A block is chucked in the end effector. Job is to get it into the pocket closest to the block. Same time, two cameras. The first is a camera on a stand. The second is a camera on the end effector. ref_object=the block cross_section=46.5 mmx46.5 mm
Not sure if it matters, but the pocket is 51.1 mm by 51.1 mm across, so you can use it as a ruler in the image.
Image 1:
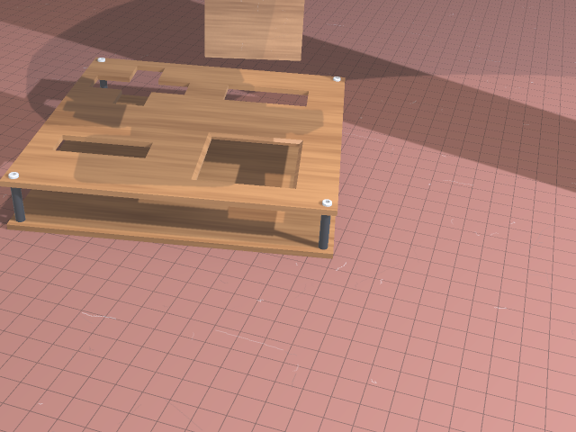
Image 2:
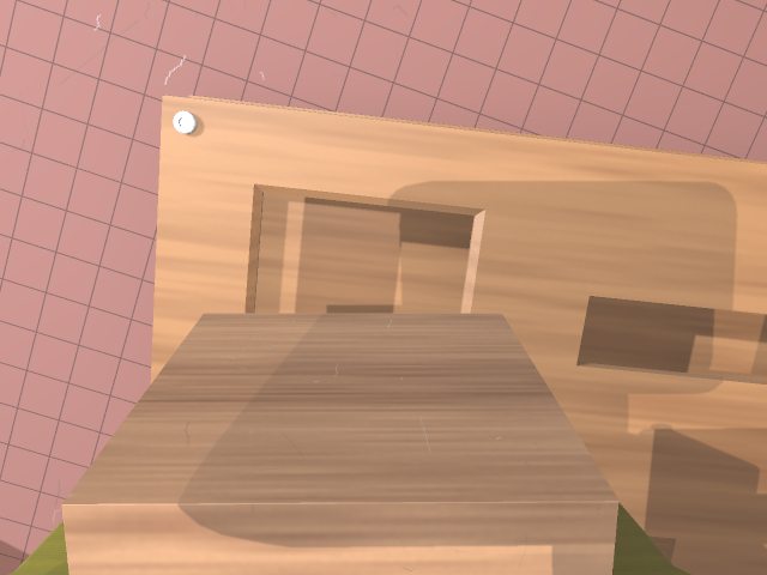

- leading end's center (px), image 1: [253, 42]
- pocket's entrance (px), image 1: [250, 158]
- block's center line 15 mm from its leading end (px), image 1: [254, 13]
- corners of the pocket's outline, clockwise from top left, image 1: [211, 134], [299, 141], [292, 186], [195, 178]
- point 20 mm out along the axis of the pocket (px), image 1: [250, 126]
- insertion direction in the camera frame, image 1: [-0.05, 0.84, 0.54]
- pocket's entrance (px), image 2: [358, 308]
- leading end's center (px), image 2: [354, 449]
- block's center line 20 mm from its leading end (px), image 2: [351, 514]
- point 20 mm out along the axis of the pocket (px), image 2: [357, 332]
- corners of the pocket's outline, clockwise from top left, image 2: [261, 193], [476, 216], [447, 414], [246, 394]
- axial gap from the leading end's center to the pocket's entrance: 0.0649 m
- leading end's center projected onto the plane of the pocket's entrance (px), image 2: [358, 330]
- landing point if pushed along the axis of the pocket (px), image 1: [250, 154]

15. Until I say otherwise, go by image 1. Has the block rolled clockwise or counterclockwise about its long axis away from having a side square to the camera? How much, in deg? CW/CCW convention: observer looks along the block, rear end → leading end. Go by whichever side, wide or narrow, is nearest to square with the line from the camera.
0.2 degrees clockwise

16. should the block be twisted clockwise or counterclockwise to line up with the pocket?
clockwise

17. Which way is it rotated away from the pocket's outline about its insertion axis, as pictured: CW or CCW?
CCW

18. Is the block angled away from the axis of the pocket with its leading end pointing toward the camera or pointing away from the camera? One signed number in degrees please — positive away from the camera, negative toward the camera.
0.0

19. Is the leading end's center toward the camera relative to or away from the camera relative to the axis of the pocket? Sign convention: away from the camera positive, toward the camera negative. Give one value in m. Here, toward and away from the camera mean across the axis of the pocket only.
0.0057

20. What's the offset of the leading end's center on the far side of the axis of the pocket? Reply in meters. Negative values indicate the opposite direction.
0.0057
